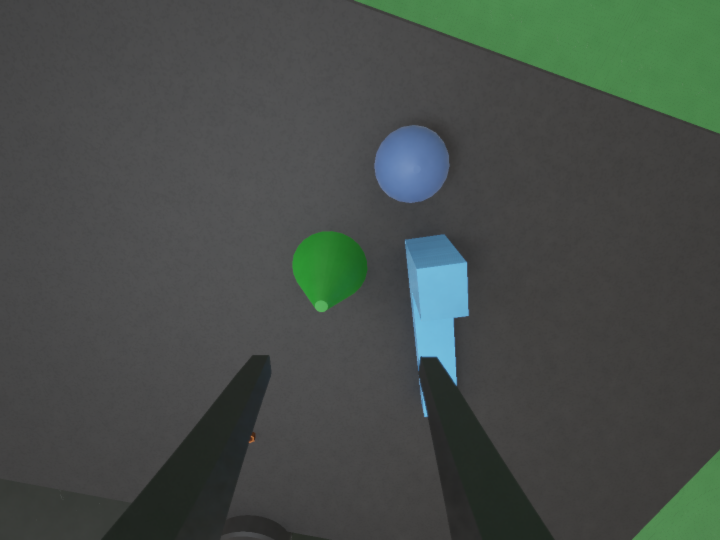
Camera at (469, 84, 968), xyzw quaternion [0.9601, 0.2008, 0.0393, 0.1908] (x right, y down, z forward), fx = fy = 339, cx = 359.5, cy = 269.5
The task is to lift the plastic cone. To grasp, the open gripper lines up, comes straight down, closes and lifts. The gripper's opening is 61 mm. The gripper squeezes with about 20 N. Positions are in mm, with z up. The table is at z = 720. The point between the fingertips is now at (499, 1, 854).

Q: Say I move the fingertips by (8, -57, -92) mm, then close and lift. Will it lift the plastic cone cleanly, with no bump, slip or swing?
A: No.
